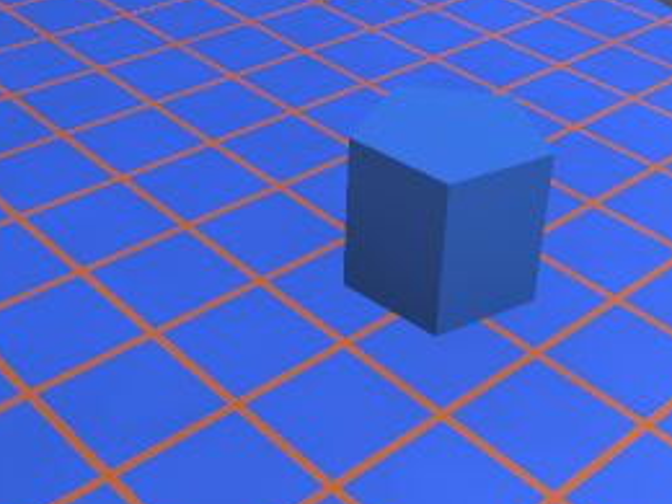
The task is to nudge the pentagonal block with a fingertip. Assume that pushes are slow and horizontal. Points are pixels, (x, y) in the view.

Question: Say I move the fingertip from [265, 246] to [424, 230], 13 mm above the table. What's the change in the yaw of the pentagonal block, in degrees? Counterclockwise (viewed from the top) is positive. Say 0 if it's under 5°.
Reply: 0
